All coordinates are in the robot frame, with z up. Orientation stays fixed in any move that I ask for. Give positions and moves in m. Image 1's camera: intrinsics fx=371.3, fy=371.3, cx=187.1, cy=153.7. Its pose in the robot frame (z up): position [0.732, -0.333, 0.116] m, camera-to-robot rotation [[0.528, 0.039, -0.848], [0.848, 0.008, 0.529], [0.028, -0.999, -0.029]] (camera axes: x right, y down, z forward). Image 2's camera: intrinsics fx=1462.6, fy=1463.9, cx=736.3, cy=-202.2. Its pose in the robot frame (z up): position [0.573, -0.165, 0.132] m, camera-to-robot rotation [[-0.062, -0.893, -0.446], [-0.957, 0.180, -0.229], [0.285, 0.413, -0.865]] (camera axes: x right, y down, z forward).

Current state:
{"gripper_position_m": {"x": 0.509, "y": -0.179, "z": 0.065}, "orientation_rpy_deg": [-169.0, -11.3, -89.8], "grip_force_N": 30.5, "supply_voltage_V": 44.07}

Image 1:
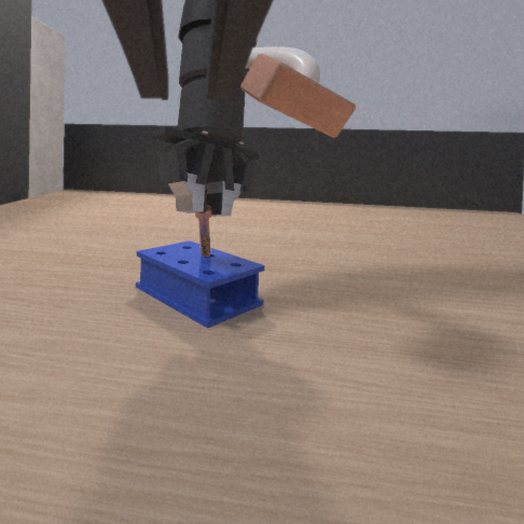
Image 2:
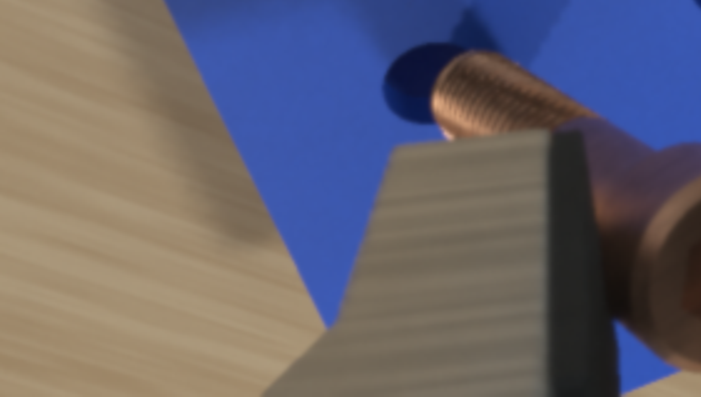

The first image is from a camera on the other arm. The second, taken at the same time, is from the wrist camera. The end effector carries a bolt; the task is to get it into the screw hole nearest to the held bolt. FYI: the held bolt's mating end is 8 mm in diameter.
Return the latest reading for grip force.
30.5 N
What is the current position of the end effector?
{"x": 0.509, "y": -0.179, "z": 0.065}
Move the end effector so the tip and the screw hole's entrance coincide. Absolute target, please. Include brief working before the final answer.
Now at {"x": 0.509, "y": -0.179, "z": 0.065}
Move by {"x": 0.001, "y": 0.003, "z": -0.002}
x: 0.509 + 0.001 = 0.510
y: -0.179 + 0.003 = -0.176
z: 0.065 - 0.002 = 0.063
Answer: {"x": 0.510, "y": -0.176, "z": 0.063}
